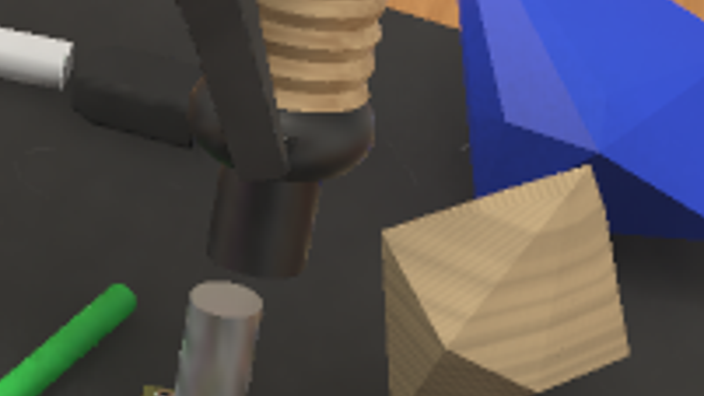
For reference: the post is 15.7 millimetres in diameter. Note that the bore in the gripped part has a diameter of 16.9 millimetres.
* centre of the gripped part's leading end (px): (255, 258)
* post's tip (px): (226, 299)
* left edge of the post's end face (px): (190, 293)
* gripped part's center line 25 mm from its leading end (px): (275, 148)
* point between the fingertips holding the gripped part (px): (282, 135)
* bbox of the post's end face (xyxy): [190, 281, 262, 317]
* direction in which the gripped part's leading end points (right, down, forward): [-0.14, 0.89, 0.43]
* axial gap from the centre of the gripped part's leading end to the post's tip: 11.0 mm
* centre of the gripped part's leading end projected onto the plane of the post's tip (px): (247, 304)
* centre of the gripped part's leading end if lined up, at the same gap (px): (233, 254)

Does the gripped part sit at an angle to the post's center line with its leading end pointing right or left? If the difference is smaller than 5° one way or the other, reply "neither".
neither

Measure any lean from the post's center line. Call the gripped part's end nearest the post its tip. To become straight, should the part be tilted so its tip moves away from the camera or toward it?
It should be tilted so its tip moves away from the camera.
